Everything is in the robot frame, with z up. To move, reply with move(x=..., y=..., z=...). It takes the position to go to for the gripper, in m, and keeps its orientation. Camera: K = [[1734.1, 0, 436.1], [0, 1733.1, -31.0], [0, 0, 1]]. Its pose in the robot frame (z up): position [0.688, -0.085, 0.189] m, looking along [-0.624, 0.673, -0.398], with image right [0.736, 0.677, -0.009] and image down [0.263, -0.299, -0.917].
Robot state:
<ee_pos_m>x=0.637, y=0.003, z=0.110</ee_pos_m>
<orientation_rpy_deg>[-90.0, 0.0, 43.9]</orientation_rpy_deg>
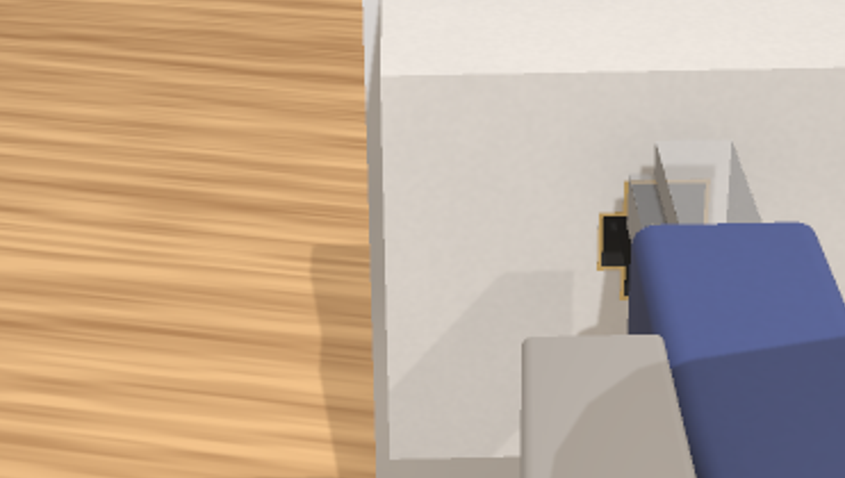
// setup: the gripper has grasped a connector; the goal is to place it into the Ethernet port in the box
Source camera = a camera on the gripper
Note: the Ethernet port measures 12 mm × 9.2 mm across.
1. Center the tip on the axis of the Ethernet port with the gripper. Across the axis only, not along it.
move(x=0.636, y=0.002, z=0.103)
